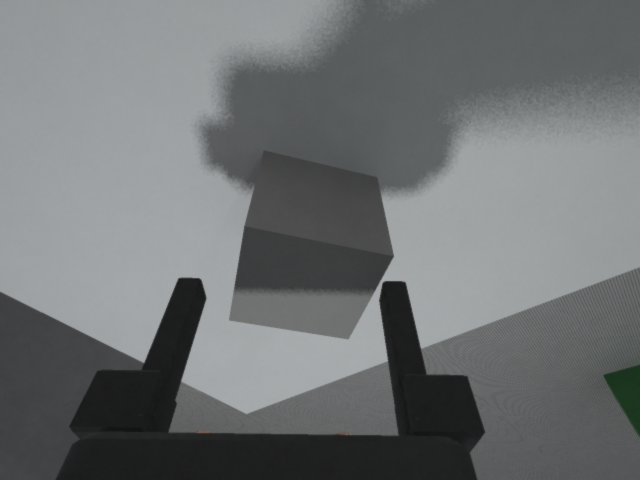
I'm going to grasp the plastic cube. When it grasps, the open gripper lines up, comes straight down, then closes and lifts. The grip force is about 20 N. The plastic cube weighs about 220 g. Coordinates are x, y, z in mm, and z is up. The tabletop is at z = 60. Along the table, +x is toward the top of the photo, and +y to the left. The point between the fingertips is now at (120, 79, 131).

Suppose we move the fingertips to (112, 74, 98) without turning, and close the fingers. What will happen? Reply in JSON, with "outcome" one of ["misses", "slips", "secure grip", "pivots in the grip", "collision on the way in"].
{"outcome": "secure grip"}

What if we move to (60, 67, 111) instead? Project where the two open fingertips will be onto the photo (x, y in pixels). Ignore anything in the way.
(256, 330) and (386, 332)

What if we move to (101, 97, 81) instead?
(201, 242) and (334, 244)

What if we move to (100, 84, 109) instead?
(212, 281) and (360, 283)

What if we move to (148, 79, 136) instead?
(185, 246) and (390, 249)

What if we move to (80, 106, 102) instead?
(183, 295) and (317, 297)

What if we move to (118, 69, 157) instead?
(213, 343) and (413, 346)

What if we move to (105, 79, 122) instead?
(216, 293) and (374, 296)

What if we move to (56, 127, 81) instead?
(169, 294) and (285, 296)
